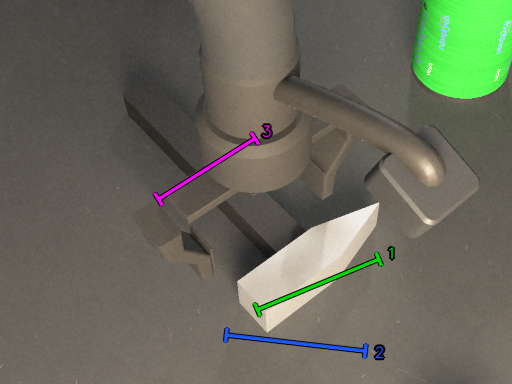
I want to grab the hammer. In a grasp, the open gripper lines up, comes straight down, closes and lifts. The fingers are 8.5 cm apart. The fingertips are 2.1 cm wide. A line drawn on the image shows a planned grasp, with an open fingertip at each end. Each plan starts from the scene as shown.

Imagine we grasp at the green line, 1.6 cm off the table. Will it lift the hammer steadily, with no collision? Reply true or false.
false

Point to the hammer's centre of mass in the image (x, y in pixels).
(294, 257)

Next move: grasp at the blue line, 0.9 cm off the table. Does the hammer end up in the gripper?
No
